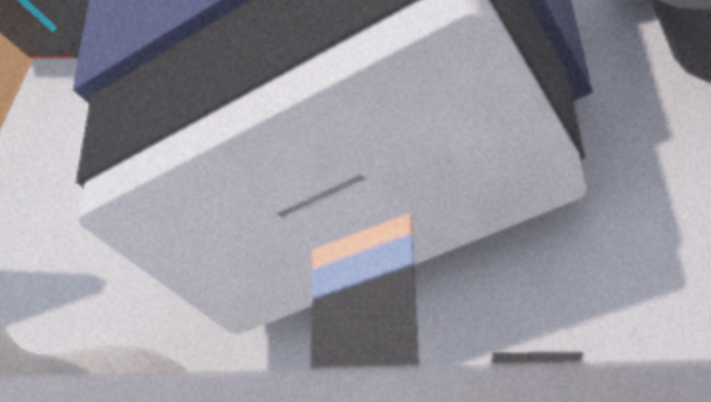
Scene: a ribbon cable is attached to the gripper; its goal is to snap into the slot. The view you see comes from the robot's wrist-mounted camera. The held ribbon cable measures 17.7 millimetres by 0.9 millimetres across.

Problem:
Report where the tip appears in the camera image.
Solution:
(361, 233)
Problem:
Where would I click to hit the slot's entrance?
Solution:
(320, 197)
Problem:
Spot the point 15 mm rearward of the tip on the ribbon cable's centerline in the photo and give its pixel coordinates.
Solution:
(362, 308)
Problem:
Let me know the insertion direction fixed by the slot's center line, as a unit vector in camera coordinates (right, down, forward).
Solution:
[-0.03, -0.86, 0.52]
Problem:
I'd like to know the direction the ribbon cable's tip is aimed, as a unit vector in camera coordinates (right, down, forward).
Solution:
[-0.01, -0.84, 0.54]
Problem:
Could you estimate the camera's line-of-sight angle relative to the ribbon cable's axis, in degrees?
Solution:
49
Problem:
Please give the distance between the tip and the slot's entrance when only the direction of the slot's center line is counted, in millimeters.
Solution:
16
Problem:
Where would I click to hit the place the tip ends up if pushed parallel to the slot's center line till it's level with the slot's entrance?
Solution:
(358, 159)
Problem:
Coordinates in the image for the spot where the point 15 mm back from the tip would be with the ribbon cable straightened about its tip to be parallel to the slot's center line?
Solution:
(364, 310)
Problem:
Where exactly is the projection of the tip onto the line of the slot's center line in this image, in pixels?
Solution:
(321, 270)
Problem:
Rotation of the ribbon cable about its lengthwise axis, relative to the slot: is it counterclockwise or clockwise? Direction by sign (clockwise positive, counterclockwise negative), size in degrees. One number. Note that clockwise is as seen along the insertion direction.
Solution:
3
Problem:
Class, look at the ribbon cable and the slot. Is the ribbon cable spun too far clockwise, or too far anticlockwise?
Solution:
clockwise
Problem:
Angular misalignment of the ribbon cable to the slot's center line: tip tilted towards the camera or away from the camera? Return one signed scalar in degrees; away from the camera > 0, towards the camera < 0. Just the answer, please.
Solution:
2
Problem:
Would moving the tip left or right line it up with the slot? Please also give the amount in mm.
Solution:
7 mm left
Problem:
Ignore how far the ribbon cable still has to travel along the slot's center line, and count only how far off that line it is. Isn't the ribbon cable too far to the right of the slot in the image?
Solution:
Yes
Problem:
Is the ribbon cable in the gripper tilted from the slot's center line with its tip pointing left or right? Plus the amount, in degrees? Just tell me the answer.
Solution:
1° right
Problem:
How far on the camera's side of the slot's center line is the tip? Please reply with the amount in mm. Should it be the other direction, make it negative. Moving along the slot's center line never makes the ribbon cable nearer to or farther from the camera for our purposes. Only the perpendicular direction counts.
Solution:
9
